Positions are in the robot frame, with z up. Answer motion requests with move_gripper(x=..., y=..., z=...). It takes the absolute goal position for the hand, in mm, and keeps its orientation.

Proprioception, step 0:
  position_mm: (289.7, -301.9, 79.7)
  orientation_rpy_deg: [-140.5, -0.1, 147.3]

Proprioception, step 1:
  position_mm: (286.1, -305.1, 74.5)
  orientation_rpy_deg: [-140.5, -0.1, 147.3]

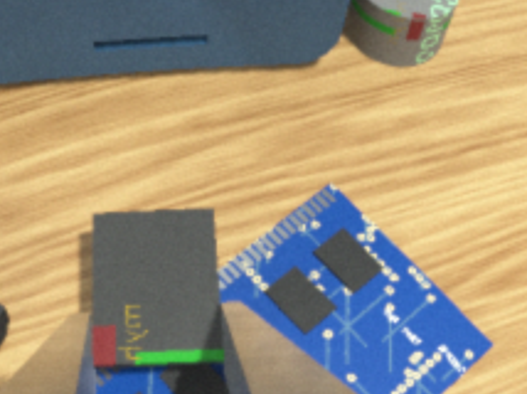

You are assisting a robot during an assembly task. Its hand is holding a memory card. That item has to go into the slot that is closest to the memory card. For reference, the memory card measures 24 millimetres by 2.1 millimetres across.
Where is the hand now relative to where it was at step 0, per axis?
(-3.6, -3.2, -5.2)
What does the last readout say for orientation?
[-140.5, -0.1, 147.3]
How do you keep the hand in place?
move_gripper(x=286.1, y=-305.1, z=74.5)
